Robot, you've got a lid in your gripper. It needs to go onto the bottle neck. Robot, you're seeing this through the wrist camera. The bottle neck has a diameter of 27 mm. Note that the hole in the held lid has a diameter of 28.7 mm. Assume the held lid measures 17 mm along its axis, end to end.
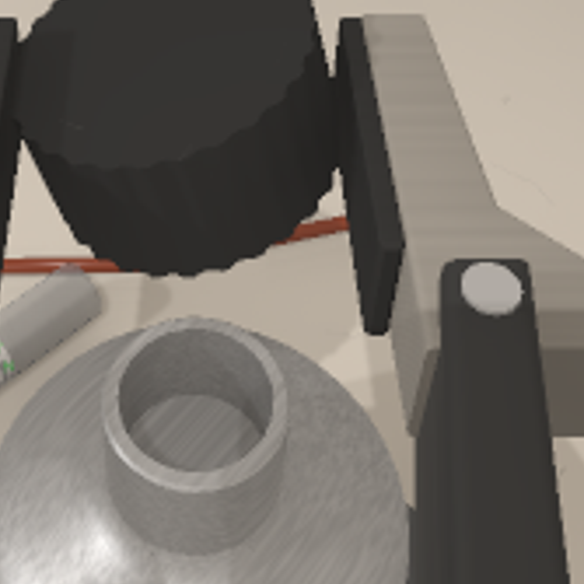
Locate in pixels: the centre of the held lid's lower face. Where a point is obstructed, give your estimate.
(198, 153)
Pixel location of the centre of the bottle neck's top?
(195, 396)
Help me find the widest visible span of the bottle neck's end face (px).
182
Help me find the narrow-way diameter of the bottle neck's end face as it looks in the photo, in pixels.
167
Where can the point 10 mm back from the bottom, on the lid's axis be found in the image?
(174, 90)
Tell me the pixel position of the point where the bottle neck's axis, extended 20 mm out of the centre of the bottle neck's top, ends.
(197, 312)
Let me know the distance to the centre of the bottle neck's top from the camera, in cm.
16.9 cm
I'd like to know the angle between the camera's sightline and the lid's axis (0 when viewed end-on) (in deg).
44.4
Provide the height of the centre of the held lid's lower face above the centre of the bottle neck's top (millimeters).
53.0
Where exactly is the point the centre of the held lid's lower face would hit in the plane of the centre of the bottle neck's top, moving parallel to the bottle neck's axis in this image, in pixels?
(193, 412)
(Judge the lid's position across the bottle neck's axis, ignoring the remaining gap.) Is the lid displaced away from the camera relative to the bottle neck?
No
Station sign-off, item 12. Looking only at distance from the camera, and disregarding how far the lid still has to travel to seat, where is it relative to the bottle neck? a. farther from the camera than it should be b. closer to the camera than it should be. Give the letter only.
b
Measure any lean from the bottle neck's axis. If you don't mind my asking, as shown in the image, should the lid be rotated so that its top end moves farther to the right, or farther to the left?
Its top end should move 14.9° farther to the right.
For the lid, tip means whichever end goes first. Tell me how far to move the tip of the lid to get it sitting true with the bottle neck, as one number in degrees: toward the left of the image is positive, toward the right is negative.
14.9°
